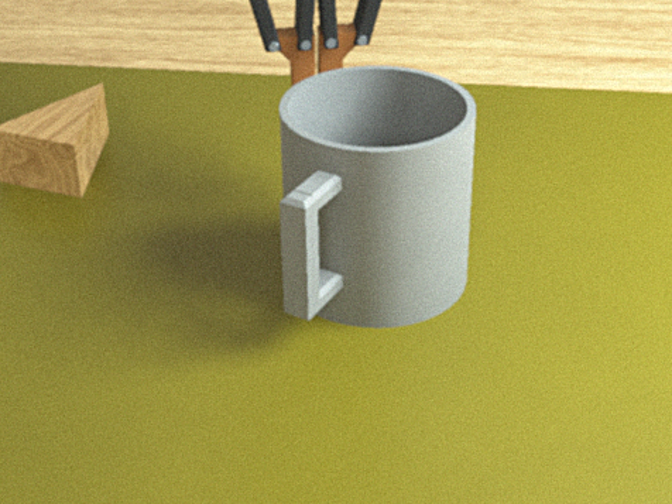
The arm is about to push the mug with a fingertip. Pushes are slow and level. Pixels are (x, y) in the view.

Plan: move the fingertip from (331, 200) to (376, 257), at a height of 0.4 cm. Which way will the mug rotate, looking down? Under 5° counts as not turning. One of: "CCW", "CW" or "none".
CW
